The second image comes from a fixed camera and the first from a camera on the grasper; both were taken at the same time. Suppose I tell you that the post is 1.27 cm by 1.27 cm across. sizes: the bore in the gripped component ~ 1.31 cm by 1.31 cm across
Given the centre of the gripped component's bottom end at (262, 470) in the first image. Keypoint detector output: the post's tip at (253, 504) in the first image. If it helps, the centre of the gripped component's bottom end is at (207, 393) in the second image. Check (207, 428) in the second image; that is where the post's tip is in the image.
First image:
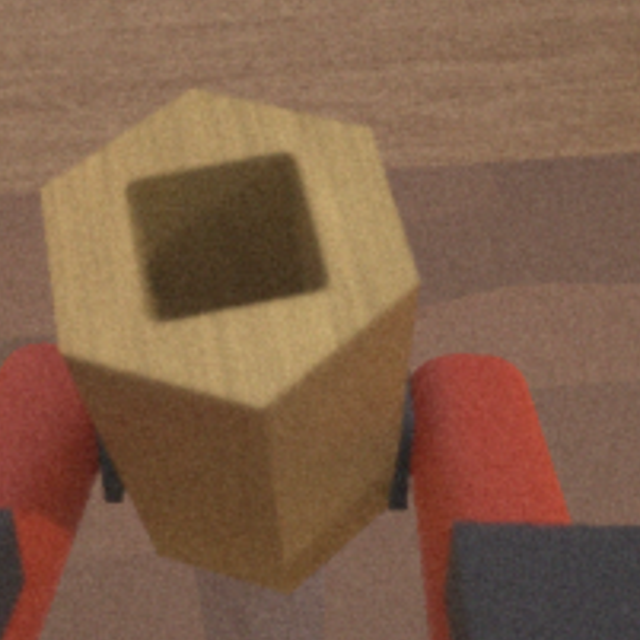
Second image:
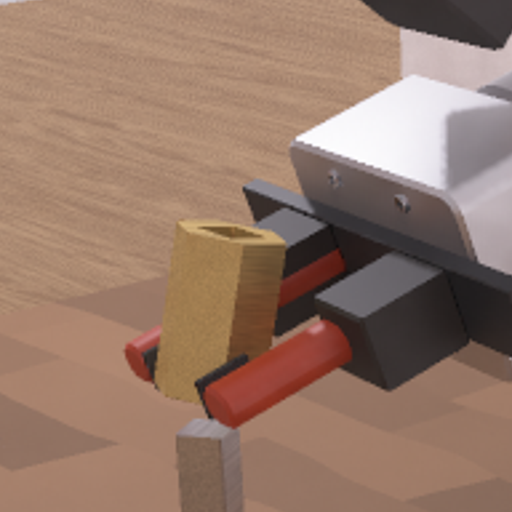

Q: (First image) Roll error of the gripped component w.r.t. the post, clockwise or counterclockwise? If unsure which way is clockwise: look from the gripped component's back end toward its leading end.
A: clockwise
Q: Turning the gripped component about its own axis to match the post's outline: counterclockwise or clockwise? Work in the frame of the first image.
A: counterclockwise
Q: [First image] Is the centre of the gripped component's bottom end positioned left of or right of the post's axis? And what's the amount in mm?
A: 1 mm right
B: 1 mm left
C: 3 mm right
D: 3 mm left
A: A
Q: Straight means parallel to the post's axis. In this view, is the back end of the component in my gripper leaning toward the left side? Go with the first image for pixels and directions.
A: Yes
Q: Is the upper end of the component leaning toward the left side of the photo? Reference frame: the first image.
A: Yes
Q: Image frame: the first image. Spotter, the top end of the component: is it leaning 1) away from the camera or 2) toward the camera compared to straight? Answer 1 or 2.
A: 2
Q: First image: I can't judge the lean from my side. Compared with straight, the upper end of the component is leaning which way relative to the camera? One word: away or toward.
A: toward
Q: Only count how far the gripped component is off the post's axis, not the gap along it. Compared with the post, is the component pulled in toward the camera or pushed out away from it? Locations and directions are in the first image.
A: Pulled in
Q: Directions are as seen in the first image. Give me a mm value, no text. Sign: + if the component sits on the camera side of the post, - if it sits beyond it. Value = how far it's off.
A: 2
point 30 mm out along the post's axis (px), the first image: (239, 321)
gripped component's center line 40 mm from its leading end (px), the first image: (226, 249)
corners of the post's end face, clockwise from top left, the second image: (174, 435), (193, 418), (240, 422), (220, 438)
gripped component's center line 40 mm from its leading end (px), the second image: (230, 239)
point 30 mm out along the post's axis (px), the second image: (199, 315)
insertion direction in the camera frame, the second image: [0.03, 0.94, 0.34]
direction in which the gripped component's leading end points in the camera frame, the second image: [-0.17, 0.96, 0.23]
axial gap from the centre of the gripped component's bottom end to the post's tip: 9 mm
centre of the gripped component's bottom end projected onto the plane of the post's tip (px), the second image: (209, 425)
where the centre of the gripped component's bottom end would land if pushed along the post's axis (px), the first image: (264, 514)
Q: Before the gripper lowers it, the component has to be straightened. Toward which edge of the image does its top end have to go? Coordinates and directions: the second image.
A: Left
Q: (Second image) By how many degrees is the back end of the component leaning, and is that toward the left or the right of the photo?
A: 12°, toward the right.
